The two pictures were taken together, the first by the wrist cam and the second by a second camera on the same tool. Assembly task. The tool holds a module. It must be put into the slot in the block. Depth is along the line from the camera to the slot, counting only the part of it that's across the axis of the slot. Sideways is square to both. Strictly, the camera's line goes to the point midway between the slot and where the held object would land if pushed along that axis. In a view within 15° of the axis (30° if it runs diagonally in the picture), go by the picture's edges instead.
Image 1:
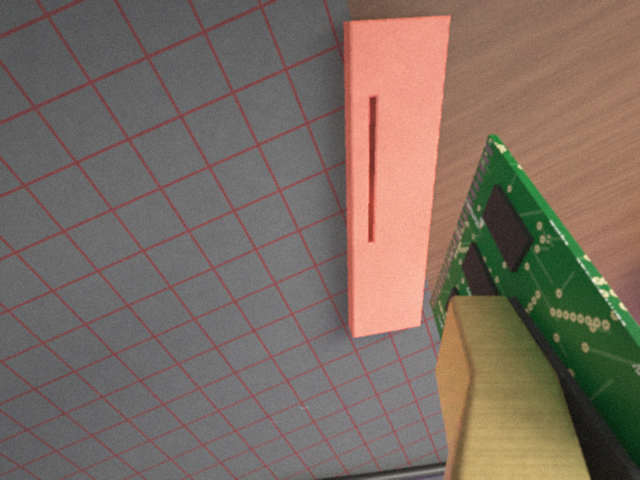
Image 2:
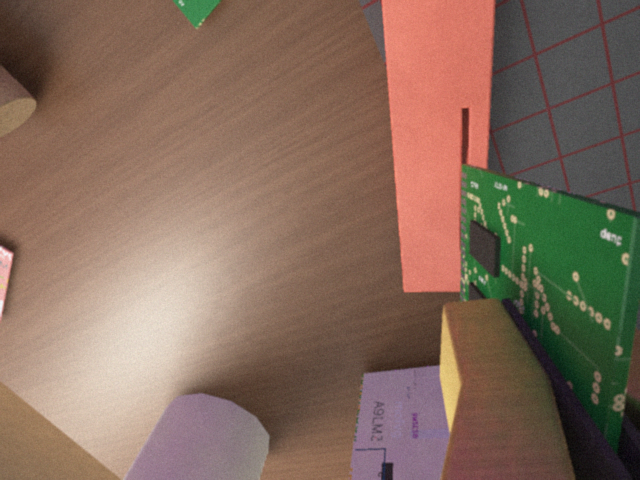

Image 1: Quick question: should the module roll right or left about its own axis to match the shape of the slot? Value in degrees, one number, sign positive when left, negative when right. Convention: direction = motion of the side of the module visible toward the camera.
3
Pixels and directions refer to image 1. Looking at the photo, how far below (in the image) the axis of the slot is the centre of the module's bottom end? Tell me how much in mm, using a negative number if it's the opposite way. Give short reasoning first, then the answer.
Leading end at (456, 233), slot at (372, 177)
Gap along the axis ≈ 45.9 mm
Pushed straight in, it lands at (387, 170)
Its miss has a component of 5.4 px up in the image
Scale that way ≈ 2.89 px/mm
Offset = 5.4 / 2.89 = 1.9 mm
Answer: -1.9
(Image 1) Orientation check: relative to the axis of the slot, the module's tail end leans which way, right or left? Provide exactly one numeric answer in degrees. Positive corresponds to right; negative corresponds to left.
-9
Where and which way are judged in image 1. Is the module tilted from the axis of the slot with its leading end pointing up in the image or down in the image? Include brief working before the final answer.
Leading end at (456, 233)
10 mm back along its center line: (469, 265)
If it were straight, that would be at (480, 255)
The difference has a component of 10.5 px down in the image
At about 4.14 px/mm, that's 10.5 / 4.14 = 2.5 mm
Its tail end leans asin(2.5 / 10) = 14° that way, so its leading end points up in the image
Answer: Up
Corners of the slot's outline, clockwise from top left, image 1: (370, 97), (377, 96), (373, 242), (368, 243)
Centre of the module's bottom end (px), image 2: (463, 268)
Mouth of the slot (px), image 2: (464, 185)
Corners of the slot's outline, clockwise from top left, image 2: (462, 108), (469, 108), (466, 248), (460, 248)
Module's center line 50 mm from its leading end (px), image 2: (586, 412)
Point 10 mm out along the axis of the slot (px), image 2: (468, 197)
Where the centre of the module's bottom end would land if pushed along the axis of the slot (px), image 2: (447, 190)
